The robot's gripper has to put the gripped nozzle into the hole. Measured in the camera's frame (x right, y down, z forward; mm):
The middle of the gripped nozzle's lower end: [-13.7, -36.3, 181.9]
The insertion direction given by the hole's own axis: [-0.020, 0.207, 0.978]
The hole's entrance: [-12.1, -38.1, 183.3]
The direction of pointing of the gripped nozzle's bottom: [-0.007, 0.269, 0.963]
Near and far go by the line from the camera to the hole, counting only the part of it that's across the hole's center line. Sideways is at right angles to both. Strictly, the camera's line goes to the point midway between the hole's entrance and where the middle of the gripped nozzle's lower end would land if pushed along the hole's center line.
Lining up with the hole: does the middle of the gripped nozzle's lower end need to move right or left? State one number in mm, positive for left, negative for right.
-1.8

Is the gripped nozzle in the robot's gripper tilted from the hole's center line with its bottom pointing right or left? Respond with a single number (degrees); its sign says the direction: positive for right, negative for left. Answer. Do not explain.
0

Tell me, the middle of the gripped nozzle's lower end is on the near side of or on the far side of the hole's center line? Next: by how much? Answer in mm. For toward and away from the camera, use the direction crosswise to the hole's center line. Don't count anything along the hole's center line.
Near side, 1.8 mm

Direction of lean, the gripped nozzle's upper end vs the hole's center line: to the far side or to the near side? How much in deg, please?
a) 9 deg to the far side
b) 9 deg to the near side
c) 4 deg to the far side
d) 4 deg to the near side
c
